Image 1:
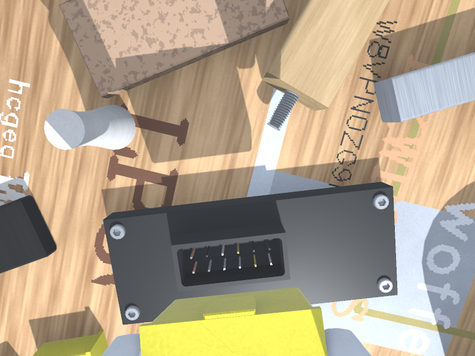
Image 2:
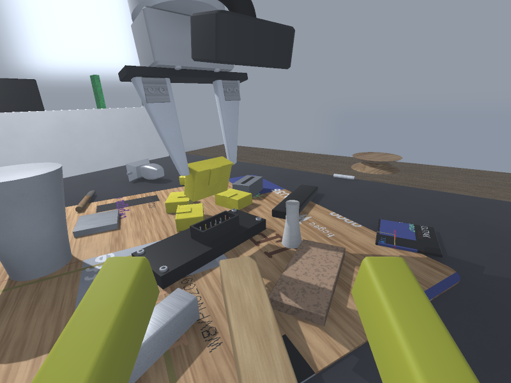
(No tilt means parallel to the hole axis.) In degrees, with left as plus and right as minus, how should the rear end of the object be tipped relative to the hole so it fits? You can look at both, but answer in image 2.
+11.0°

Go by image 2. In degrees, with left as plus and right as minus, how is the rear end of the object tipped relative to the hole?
-11.0°

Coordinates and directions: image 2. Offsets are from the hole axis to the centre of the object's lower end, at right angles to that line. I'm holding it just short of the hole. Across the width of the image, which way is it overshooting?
To the left.

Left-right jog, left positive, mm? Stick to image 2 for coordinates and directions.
-5 mm

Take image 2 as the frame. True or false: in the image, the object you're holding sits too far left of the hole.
True

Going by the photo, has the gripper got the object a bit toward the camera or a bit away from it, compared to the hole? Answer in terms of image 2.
A bit away from the camera, 4 mm.

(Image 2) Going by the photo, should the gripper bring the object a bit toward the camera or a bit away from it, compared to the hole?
A bit toward the camera, 4 mm.

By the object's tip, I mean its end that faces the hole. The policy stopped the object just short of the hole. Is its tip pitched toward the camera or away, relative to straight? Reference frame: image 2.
Its tip is pitched away from the camera.

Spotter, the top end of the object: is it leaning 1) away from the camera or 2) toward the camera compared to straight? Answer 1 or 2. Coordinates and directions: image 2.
2

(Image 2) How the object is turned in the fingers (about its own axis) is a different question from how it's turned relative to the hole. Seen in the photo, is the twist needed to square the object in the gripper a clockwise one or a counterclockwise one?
It's a clockwise twist.

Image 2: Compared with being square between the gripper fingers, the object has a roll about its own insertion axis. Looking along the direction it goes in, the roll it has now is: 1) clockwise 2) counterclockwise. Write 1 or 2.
2

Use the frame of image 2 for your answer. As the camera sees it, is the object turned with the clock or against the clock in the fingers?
against
